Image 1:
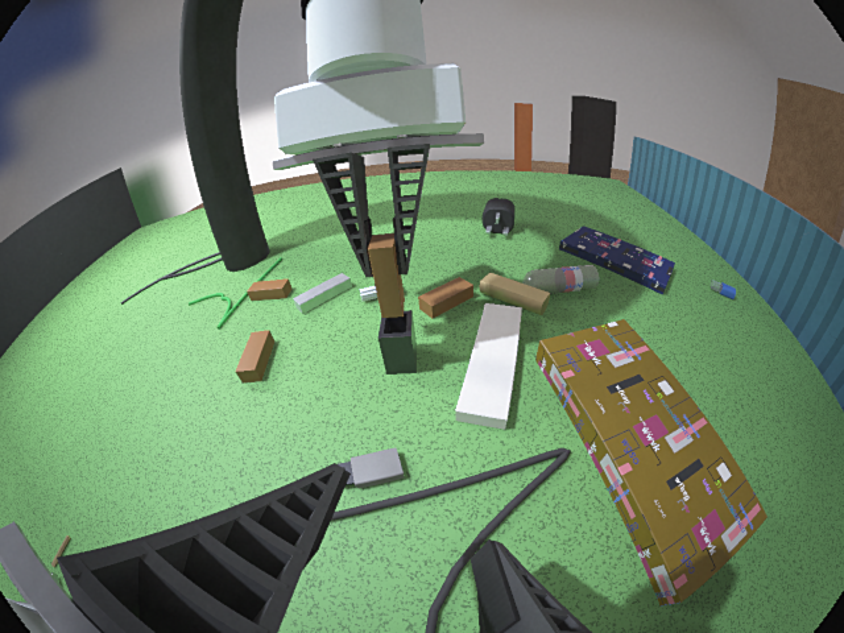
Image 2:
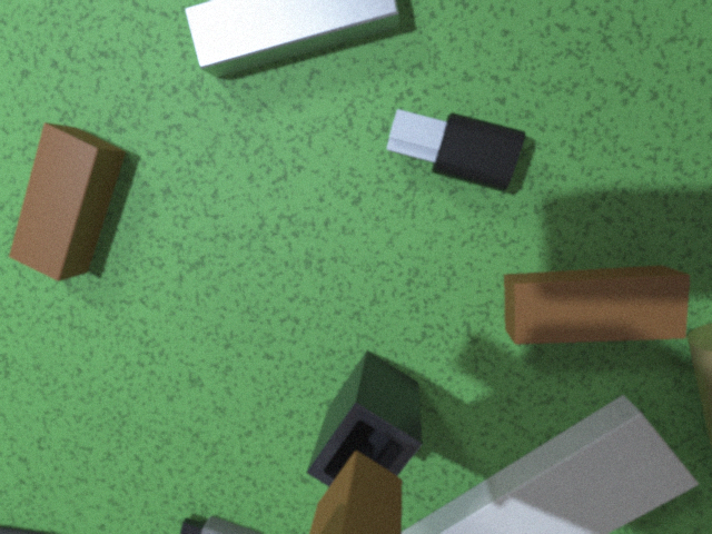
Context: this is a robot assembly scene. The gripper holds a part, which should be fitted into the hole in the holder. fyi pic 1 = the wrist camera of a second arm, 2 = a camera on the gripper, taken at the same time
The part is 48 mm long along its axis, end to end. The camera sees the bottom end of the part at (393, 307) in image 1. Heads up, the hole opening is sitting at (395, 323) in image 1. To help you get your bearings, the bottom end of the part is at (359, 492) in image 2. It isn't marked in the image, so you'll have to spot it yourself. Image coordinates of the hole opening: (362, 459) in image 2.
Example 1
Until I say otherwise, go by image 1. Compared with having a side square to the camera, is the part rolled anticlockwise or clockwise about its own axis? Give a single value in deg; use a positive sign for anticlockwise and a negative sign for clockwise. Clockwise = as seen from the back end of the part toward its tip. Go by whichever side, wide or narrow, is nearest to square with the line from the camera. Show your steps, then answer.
Across its tip, its midline runs from (383, 308) to (404, 307)
Square to the camera, that would run from (383, 309) to (404, 305)
So it's rolled about 10° clockwise
=> -10
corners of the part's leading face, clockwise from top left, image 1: (384, 299), (404, 298), (403, 316), (381, 317)
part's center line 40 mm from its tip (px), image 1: (384, 252)
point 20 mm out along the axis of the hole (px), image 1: (391, 298)
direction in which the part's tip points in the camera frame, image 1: [0.09, 0.78, 0.62]
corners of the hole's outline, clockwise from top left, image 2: (359, 418), (405, 447), (365, 499), (321, 471)
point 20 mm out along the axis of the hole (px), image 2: (354, 515)
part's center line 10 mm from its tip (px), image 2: (354, 524)
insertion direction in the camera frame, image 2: [0.11, -0.20, 0.97]
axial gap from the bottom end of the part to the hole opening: 12.7 mm
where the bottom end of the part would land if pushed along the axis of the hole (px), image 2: (363, 459)
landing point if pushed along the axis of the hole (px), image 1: (396, 322)
